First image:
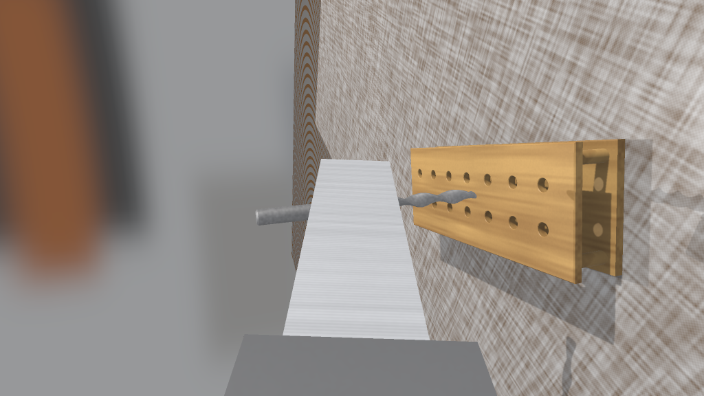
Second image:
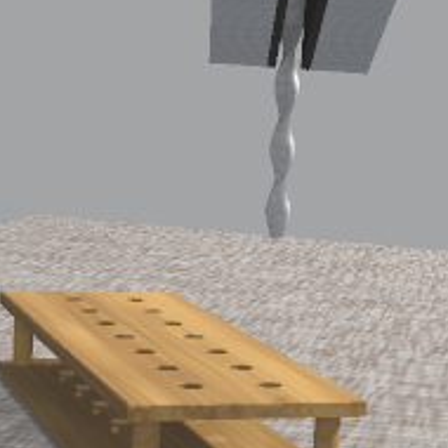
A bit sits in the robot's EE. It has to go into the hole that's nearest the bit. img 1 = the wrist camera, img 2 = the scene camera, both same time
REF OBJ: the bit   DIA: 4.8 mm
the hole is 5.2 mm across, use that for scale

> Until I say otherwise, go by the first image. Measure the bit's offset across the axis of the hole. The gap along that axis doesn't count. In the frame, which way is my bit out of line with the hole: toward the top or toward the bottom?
bottom

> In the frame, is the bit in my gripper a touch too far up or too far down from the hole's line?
down
